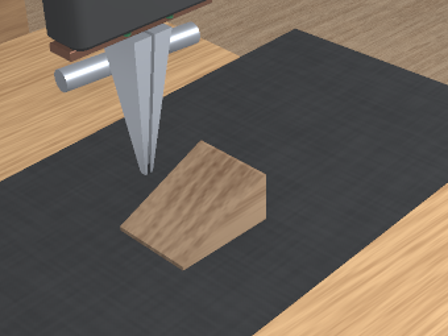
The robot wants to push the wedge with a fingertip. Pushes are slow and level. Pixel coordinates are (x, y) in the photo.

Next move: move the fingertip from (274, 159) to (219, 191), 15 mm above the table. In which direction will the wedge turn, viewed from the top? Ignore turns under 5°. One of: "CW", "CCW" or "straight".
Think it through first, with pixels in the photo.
In the photo, it goes mostly left.
The center of mass is at (204, 202).
The push's line passes through the center of mass.
Pushing left, through the center of mass, slides it with almost no turn.
Answer: straight
